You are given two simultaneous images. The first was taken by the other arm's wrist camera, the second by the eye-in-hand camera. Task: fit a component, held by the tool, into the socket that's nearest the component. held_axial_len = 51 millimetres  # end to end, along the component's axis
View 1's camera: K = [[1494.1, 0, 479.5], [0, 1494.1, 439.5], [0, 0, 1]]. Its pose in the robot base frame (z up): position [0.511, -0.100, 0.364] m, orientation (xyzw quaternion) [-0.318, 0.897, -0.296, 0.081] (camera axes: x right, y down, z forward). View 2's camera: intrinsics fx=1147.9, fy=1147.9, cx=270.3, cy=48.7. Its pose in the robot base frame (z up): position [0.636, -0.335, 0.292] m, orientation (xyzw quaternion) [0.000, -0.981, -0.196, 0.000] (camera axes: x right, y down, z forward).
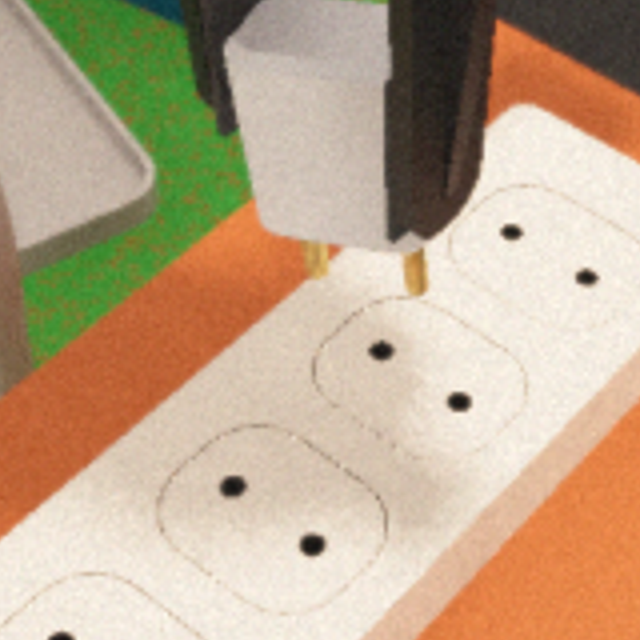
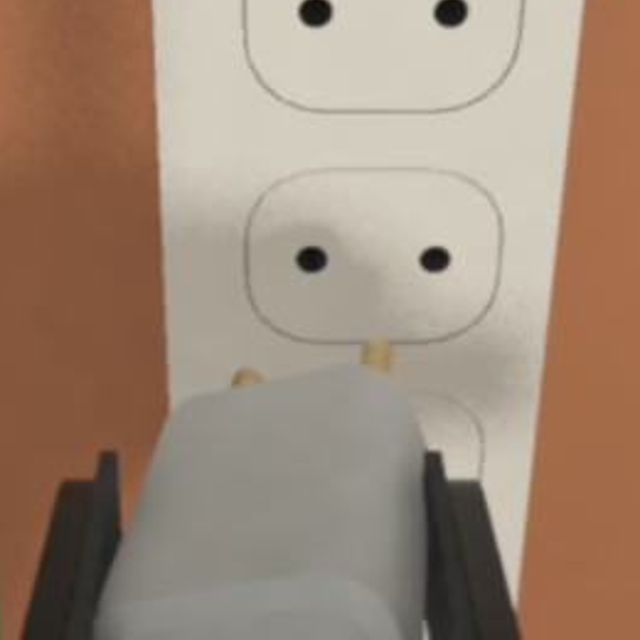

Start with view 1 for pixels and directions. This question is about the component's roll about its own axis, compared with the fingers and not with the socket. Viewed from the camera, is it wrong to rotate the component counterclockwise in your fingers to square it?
Yes
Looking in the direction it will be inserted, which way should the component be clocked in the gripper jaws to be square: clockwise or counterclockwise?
Clockwise
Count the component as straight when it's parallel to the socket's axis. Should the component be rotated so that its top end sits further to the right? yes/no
yes
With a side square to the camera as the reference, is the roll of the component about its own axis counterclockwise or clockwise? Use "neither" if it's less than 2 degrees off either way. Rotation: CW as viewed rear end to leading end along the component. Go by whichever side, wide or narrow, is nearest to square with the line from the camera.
clockwise
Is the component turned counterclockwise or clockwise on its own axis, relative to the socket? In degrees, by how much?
counterclockwise, 21 degrees
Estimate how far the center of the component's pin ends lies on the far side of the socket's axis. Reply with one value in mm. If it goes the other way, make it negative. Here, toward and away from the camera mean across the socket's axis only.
4
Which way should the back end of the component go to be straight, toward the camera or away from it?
Toward the camera, by 7°.
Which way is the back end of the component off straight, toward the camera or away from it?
Away from the camera, by 7°.
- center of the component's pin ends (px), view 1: (367, 281)
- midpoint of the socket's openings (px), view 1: (420, 376)
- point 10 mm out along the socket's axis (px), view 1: (420, 342)
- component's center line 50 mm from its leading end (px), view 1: (330, 36)
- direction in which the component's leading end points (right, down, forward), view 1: [0.06, 0.68, 0.73]
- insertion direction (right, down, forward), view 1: [-0.04, 0.58, 0.81]
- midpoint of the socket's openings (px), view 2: (373, 259)
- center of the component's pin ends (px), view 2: (312, 365)
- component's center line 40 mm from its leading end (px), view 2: (265, 594)
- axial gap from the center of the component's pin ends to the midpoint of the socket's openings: 22 mm
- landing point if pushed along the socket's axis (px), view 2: (307, 275)
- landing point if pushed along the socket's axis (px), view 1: (369, 358)
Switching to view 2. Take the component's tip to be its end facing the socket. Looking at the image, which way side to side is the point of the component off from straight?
Right
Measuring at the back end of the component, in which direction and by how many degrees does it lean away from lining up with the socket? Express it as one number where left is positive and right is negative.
+9°
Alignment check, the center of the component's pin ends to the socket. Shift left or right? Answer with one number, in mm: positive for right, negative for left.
10
